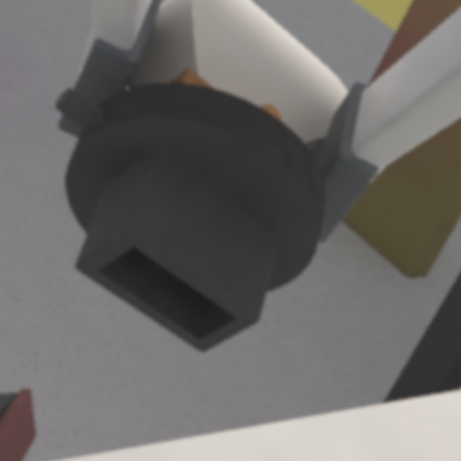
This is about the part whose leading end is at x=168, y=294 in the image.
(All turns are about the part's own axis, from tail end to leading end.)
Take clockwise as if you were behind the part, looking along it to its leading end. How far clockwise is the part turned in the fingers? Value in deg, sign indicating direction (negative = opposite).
-19

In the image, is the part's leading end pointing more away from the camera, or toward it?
Toward

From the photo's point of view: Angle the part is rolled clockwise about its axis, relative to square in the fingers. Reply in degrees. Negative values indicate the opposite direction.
19

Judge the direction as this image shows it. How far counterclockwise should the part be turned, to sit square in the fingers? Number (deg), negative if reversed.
19
